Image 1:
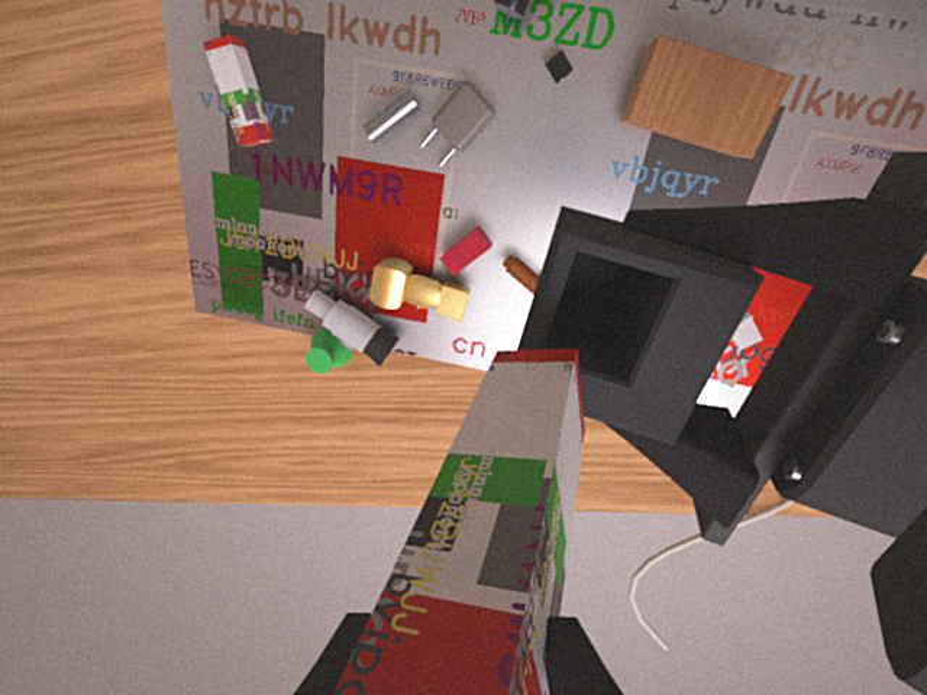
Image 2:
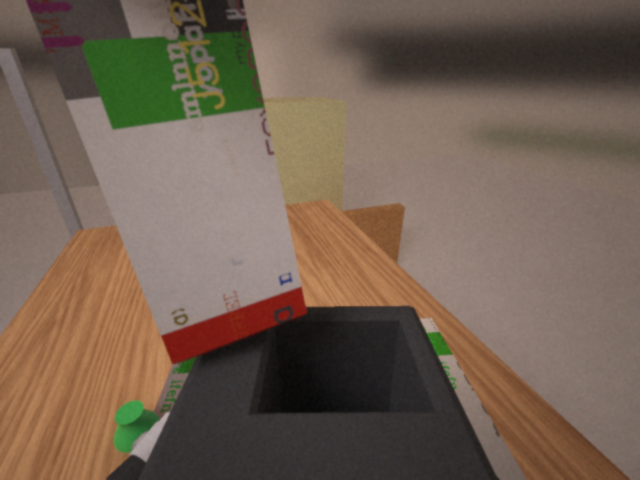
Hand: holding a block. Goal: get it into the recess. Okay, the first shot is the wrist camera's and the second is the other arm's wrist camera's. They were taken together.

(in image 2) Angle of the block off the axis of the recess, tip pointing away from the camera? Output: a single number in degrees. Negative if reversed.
-4
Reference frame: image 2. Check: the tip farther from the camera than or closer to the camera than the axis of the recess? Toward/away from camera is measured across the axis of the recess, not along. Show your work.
Image 2: tip at (237, 316), recess at (341, 354)
Image 1: tip at (542, 388), recess at (603, 320)
Let g be the gap along the axis, d the offset away from image 2's camera, and s the offset to the right in image 2
s ≈ -17.5 mm
In image 2 it looks 5.5 mm out along the axis: 0.73 g + 0.66 d + 0.15 s = 5.5
In image 1 it looks -15.3 mm across the axis (right is positive): -0.93 d + 0.36 s = -15.3
Solving: g = 2.4 mm, d = 9.7 mm
Answer: Farther
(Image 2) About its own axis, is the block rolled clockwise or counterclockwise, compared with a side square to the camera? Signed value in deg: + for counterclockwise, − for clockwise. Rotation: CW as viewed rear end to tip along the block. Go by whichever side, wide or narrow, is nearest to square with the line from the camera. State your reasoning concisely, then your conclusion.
Across its tip, its midline runs from (180, 336) to (287, 298)
Square to the camera, that would run from (180, 335) to (288, 298)
So it's rolled about 1° counterclockwise
Answer: 1
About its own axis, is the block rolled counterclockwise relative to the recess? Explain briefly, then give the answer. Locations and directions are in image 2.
Across its tip, its midline runs from (180, 336) to (287, 298)
Matched to the recess, that would run from (184, 323) to (290, 308)
So it's rolled about 23° counterclockwise
Answer: Yes
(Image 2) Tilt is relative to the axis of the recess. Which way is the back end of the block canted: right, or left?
It's canted left.
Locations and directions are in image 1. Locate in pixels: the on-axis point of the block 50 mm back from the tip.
(482, 601)
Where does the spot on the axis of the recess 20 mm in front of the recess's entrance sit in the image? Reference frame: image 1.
(609, 360)
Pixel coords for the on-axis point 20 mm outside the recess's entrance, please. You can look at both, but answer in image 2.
(344, 242)
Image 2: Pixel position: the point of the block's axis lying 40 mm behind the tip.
(165, 74)
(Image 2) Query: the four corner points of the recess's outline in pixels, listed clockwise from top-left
(274, 317), (399, 316), (435, 406), (256, 408)
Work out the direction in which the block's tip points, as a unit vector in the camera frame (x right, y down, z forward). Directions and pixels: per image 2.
[0.16, 0.93, 0.34]
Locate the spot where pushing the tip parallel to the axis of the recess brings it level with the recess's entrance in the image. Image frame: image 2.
(238, 326)
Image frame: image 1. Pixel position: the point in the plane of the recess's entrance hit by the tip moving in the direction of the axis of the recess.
(543, 383)
